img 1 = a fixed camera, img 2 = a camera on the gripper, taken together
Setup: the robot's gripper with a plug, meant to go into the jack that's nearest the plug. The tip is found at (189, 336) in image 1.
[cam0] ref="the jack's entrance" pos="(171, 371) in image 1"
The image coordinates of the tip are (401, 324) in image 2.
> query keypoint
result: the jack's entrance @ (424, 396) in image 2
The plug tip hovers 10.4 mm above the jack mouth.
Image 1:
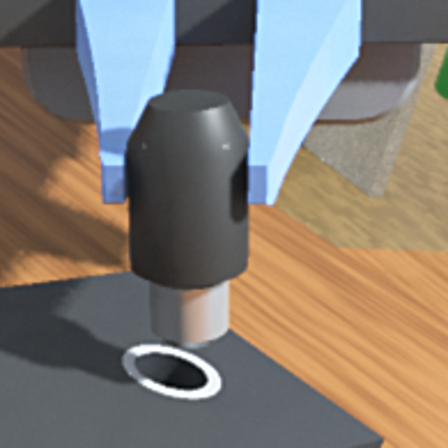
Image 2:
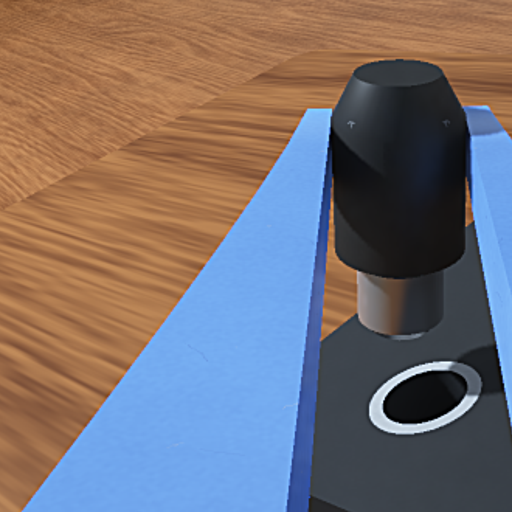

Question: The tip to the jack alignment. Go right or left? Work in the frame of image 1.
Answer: Left
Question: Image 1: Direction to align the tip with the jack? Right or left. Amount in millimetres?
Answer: Left, 1.2 mm
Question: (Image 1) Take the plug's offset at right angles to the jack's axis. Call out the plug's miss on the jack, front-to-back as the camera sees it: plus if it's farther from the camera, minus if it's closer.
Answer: -5.8 mm
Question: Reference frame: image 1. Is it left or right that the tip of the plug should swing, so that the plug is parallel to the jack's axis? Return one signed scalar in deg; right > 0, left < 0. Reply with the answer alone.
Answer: -15
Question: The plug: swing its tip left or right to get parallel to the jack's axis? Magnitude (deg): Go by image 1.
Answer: Left, 15°
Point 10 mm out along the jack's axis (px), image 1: (185, 324)
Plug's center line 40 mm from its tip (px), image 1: (188, 117)
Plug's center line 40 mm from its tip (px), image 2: (398, 90)
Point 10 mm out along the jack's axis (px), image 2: (407, 344)
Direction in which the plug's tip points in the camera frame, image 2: [0.01, 0.94, 0.34]
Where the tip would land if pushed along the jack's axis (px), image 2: (418, 377)
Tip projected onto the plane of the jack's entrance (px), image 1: (174, 386)
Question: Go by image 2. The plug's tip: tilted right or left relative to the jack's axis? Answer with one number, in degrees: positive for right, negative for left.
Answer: -15
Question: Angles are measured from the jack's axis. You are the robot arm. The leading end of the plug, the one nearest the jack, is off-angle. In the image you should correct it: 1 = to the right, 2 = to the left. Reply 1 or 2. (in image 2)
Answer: 1
